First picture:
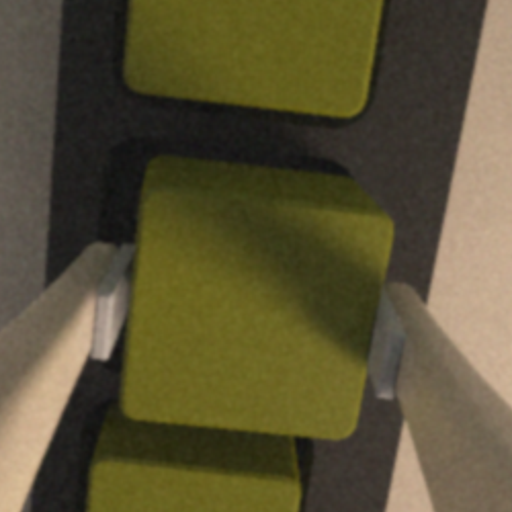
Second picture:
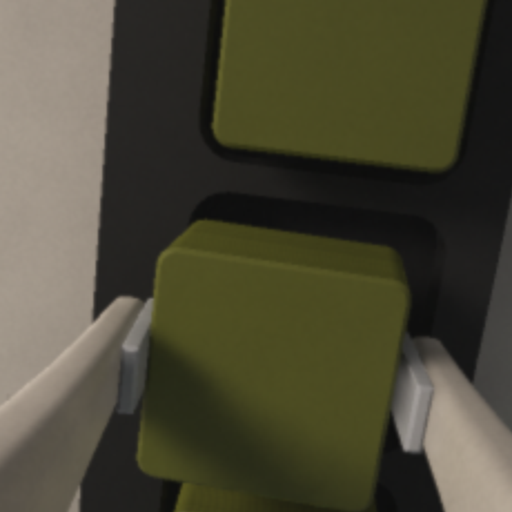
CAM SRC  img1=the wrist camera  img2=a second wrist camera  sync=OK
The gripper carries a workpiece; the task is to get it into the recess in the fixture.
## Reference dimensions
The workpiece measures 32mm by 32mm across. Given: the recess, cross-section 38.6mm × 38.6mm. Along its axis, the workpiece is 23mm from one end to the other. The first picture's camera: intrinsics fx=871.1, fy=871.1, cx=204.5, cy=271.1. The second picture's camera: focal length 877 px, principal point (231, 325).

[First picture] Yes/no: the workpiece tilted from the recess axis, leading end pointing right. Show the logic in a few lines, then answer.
Leading end at (241, 267)
20 mm back along its center line: (251, 312)
If it were straight, that would be at (243, 311)
The difference has a component of 8.5 px right
At about 7.62 px/mm, that's 8.5 / 7.62 = 1.1 mm
Its back end leans asin(1.1 / 20) = 3° that way, so its leading end points left
Final answer: No

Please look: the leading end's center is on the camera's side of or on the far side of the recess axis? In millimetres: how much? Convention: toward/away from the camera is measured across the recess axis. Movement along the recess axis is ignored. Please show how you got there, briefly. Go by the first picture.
The first picture: leading end at (241, 267), recess at (219, 271)
The second picture: leading end at (281, 334), recess at (303, 328)
Let g be the gap along the axis, d the offset away from the first picture's camera, and s the offset to the right in the first picture
s ≈ 3.4 mm
In the first picture it looks -0.6 mm out along the axis: 0.29 g + 0.96 d - 0.04 s = -0.6
In the second picture it looks 1.0 mm out along the axis: 0.29 g - 0.96 d - 0.02 s = 1.0
Solving: g = 1.0 mm, d = -0.8 mm
Final answer: Camera's side, 0.8 mm

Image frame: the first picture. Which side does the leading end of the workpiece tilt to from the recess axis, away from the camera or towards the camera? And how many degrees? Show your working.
If it were straight, the workpiece would be seen about 17° from end-on
It's seen about 18° from end-on
Its back end leans 18 - 17 = 1° away from the camera, so its leading end points towards the camera
Final answer: Towards, 1°

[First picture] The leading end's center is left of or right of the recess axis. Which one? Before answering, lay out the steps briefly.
Leading end at (241, 267), recess at (219, 271)
Gap along the axis ≈ 1.0 mm
Pushed straight in, it lands at (241, 265)
Its miss has a component of 21.9 px right
Scale that way ≈ 6.47 px/mm
Offset = 21.9 / 6.47 = 3.4 mm
Final answer: Right

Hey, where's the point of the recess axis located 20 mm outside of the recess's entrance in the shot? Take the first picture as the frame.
(217, 314)

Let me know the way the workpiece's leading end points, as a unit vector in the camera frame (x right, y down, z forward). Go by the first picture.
[-0.03, -0.30, 0.95]

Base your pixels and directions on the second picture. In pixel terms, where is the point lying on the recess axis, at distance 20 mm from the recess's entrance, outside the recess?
(303, 371)

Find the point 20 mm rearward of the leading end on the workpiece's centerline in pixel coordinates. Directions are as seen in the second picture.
(269, 378)

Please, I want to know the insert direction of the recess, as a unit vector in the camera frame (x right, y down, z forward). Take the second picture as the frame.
[0.08, -0.28, 0.96]

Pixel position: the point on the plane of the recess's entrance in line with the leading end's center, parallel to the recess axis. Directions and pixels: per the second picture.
(281, 332)
